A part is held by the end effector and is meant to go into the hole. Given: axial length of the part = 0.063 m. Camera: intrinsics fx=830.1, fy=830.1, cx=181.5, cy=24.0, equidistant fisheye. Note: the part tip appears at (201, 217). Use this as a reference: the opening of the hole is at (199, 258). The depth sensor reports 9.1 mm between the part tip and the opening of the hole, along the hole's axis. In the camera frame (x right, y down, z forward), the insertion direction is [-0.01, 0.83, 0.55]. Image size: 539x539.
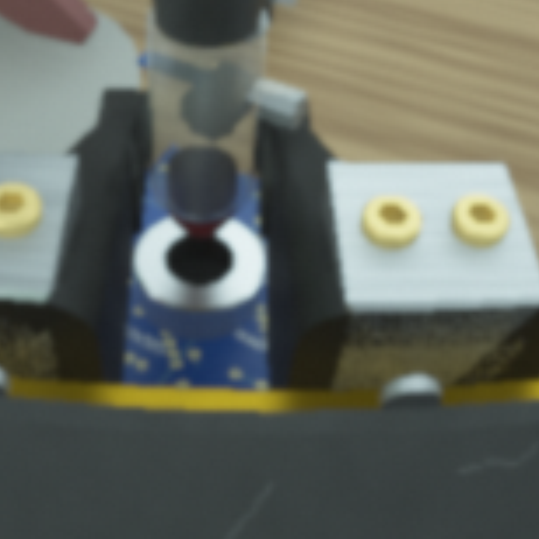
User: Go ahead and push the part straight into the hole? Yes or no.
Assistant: Yes. It's lined up and straight, so push it straight in.
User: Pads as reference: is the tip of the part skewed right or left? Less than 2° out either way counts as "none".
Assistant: none
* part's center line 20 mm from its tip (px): (204, 106)
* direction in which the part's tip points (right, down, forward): [-0.01, 0.83, 0.55]
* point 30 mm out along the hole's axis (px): (204, 100)
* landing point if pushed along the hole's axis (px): (199, 258)
